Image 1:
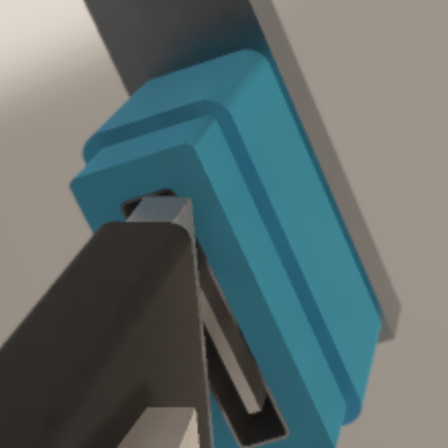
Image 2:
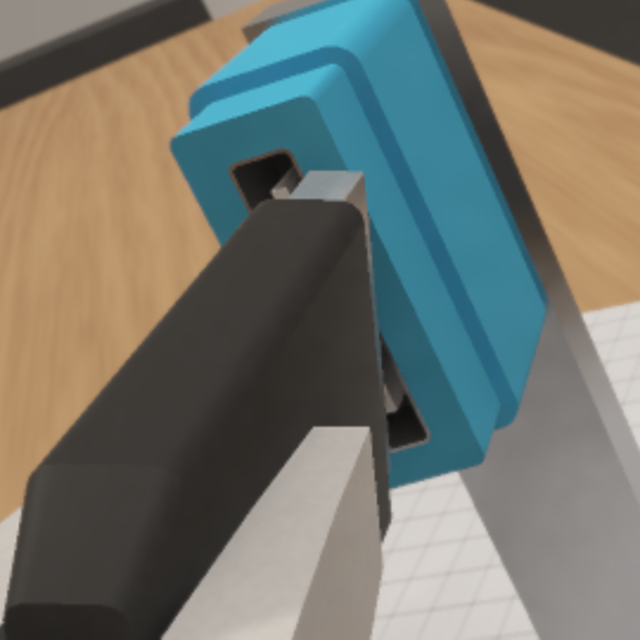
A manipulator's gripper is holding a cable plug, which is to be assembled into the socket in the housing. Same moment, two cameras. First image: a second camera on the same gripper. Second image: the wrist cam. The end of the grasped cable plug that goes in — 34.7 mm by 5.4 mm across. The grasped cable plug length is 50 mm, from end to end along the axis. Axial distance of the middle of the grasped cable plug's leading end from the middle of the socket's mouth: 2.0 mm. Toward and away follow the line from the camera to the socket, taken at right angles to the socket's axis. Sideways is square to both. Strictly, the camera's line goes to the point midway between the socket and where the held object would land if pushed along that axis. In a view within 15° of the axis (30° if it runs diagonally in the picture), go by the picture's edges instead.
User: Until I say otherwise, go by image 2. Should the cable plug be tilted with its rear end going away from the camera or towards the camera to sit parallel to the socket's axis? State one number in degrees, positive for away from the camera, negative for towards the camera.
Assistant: 0
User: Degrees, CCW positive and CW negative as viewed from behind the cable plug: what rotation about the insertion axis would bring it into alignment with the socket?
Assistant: 19°
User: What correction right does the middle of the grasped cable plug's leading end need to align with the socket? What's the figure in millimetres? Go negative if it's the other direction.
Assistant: -2.5
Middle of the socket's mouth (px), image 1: (208, 324)
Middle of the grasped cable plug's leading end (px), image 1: (181, 328)
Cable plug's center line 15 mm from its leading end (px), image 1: (135, 411)
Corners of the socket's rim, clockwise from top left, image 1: (121, 205), (170, 190), (288, 434), (242, 447)
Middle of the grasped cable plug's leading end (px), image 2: (352, 325)
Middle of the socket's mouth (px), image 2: (333, 308)
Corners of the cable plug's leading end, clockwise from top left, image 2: (309, 169), (364, 170), (392, 468), (341, 467)
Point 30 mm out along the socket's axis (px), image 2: (206, 518)
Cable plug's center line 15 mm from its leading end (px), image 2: (299, 420)
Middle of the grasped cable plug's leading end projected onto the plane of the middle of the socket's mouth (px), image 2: (358, 314)
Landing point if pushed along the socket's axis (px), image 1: (186, 319)
